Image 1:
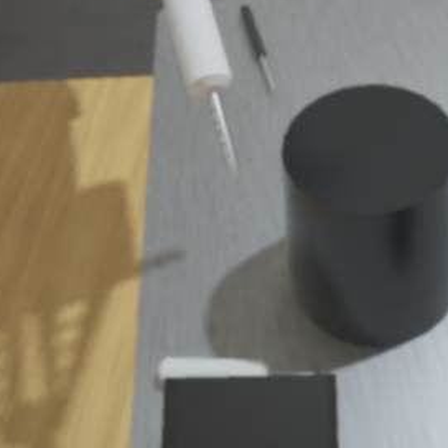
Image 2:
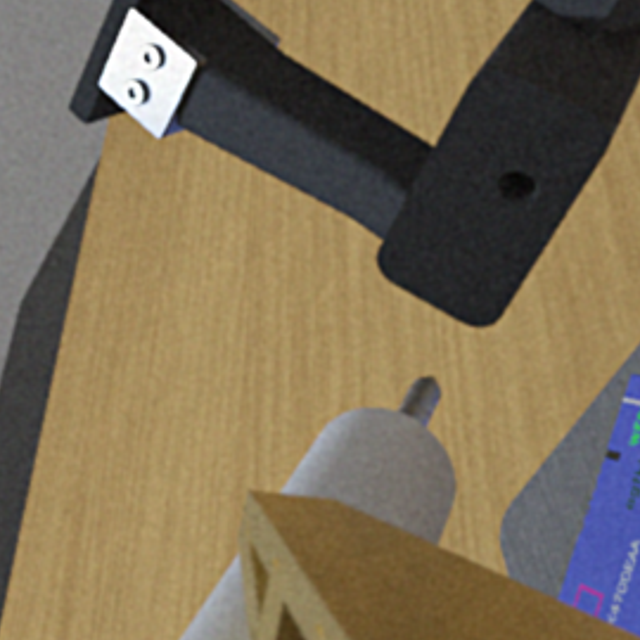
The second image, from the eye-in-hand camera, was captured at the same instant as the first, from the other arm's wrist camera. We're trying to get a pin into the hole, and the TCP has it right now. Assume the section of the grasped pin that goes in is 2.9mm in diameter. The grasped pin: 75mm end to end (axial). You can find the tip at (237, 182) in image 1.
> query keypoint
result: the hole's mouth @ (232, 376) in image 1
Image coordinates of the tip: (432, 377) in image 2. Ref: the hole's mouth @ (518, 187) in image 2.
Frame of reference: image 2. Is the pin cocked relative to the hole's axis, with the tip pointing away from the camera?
Yes

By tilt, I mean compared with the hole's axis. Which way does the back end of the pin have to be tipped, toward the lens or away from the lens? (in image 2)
Away from the lens
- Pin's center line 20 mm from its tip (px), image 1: (217, 109)
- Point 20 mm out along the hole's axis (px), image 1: (234, 284)
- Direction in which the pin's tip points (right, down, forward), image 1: [0.29, 0.91, -0.28]
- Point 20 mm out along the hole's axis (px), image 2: (478, 257)
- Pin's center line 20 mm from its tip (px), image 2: (397, 446)
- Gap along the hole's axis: 44.7 mm
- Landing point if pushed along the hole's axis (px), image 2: (531, 196)
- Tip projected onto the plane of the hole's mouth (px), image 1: (235, 376)
